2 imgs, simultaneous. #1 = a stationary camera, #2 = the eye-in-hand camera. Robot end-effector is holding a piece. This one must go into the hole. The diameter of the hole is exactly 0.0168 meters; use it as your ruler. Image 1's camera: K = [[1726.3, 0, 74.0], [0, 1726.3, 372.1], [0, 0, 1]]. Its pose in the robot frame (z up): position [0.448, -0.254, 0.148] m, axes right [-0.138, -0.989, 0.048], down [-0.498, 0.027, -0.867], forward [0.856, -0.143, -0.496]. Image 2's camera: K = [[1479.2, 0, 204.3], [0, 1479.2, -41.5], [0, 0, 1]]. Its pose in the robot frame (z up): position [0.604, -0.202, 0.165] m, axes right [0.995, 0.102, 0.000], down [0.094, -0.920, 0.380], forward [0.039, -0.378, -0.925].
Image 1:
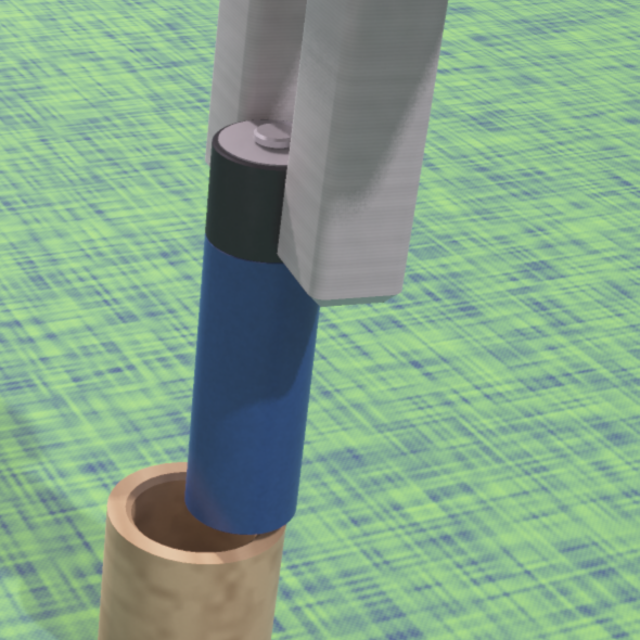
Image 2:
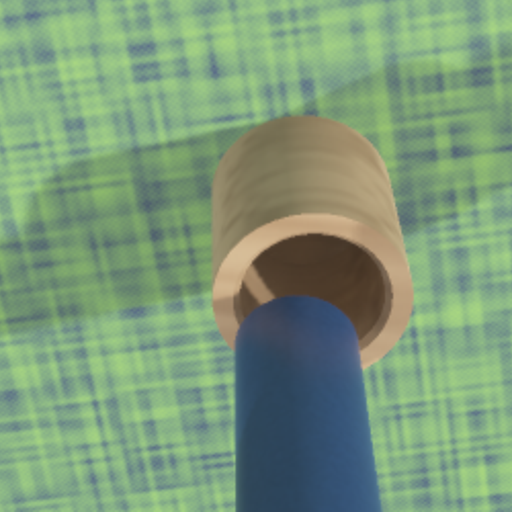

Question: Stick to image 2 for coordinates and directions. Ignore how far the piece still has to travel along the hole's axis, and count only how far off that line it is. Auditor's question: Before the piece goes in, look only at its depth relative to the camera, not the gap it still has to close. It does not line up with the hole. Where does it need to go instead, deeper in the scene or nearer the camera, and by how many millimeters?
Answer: Nearer the camera, 5 mm
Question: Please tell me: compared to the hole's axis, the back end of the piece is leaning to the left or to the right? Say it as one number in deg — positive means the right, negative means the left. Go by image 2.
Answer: -1
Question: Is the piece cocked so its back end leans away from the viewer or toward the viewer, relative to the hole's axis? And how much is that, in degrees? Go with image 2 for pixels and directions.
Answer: Toward, 1°
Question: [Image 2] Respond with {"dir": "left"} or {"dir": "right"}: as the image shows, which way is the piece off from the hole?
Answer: {"dir": "left"}
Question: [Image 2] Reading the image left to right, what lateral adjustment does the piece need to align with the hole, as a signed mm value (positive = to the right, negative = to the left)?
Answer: +2 mm
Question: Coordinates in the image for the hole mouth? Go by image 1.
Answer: [196, 510]
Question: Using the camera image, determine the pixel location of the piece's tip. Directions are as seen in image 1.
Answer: [240, 503]
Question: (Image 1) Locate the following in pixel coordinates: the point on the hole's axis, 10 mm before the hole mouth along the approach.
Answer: [203, 445]
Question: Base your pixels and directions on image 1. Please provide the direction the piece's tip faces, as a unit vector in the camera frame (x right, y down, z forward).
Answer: [-0.03, 0.86, 0.51]
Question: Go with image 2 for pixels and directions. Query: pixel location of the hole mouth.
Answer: [312, 299]
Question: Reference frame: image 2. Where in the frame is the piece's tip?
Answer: [296, 346]
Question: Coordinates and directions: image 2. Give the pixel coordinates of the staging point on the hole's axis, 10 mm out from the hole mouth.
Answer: [319, 354]
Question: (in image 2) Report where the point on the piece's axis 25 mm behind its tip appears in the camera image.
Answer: [307, 498]
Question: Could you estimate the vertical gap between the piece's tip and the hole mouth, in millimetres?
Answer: 2 mm
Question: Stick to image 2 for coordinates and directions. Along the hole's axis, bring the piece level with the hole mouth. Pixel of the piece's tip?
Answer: [295, 336]
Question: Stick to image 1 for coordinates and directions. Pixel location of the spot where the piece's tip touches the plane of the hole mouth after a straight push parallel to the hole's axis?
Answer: [239, 515]
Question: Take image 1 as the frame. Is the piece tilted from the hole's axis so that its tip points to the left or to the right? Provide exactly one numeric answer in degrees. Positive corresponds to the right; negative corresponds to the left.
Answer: +1
